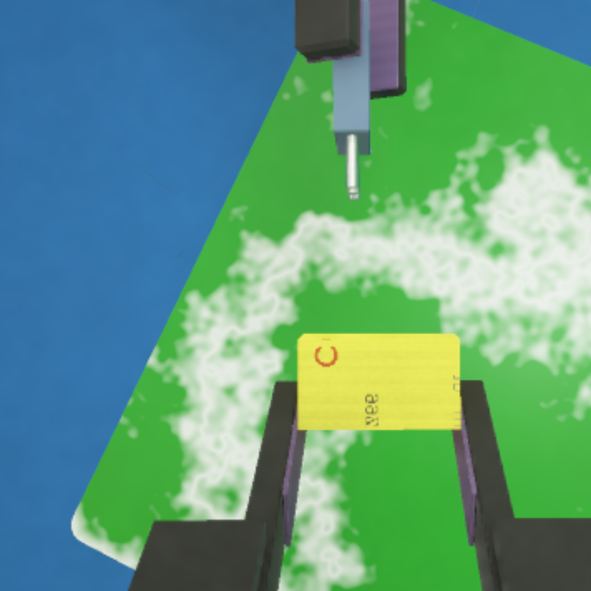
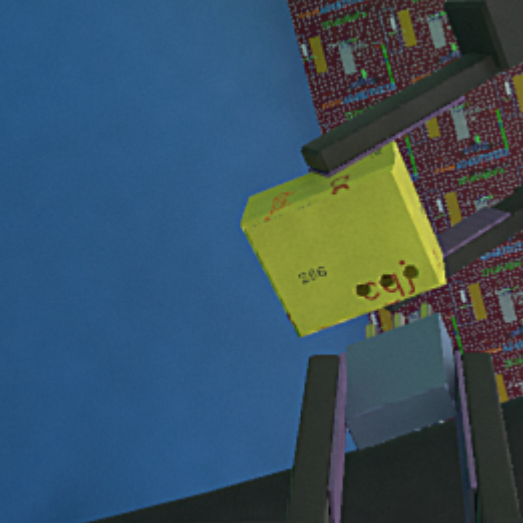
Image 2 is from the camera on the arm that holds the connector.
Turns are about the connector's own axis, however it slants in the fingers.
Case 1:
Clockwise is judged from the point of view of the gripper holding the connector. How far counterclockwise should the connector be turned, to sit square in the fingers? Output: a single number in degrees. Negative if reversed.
-21.4
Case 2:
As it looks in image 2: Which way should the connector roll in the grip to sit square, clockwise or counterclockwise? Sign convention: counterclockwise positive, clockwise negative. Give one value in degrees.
-21.4
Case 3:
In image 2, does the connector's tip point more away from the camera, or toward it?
Away
